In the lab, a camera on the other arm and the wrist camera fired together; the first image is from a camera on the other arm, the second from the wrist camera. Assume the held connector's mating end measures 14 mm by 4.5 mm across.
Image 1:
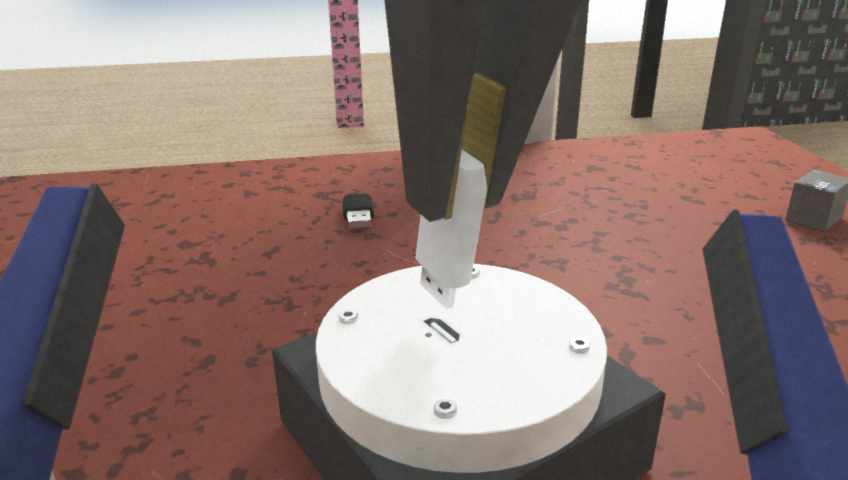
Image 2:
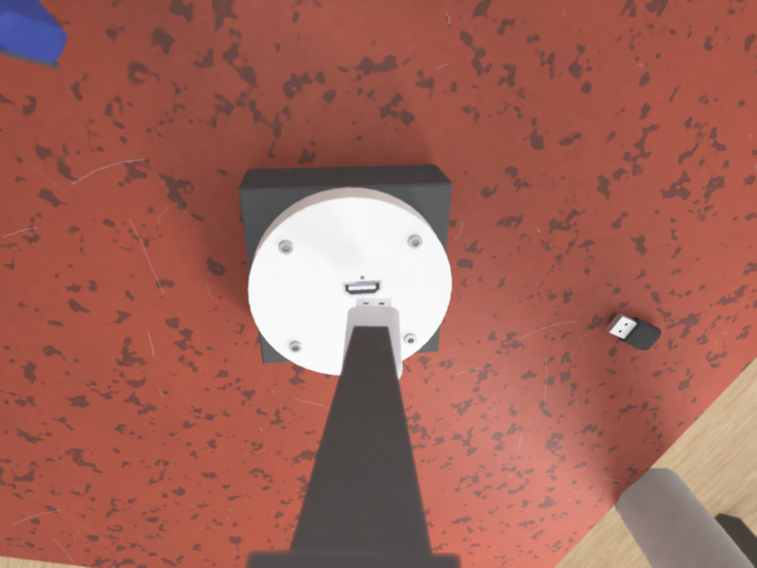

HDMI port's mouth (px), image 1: (443, 329)
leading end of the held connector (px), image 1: (438, 295)
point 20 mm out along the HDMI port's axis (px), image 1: (443, 271)
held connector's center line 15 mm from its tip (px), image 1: (444, 253)
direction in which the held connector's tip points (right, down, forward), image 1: [-0.11, 0.85, 0.52]
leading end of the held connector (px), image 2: (373, 302)
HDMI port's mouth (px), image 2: (362, 288)
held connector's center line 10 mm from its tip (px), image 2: (373, 316)
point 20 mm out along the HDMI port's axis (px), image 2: (367, 314)
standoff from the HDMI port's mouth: 9.9 mm
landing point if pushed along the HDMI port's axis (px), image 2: (371, 290)
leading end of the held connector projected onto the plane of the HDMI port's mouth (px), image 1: (438, 322)
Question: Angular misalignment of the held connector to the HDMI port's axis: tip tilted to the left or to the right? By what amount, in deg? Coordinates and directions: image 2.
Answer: 8° right
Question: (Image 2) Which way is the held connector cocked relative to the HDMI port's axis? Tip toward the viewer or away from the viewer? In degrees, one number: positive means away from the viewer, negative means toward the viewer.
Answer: -2
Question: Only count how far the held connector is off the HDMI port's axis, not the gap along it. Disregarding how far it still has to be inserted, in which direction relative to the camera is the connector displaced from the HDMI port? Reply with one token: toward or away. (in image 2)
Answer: away
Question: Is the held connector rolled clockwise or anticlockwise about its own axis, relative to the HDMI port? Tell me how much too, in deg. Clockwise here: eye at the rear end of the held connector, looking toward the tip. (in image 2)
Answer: 0°
